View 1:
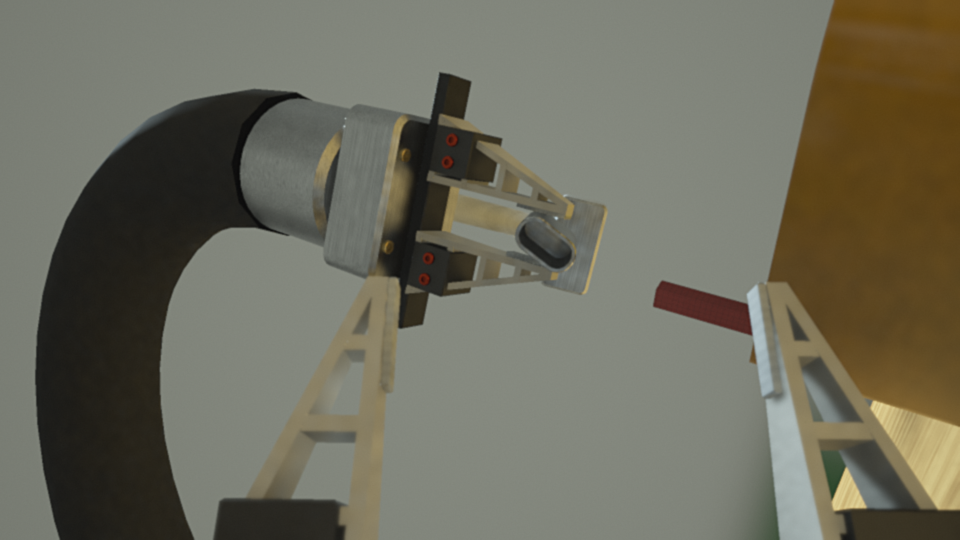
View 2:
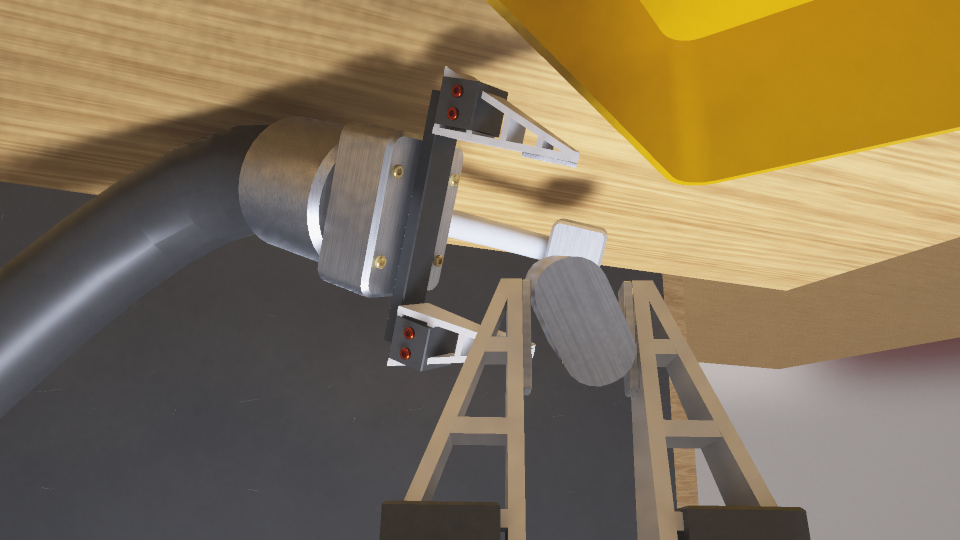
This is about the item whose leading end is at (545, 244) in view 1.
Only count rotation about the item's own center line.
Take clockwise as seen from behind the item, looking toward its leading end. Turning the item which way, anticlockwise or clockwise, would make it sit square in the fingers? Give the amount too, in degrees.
26° clockwise
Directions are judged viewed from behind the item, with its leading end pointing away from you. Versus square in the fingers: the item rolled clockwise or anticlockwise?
Anticlockwise
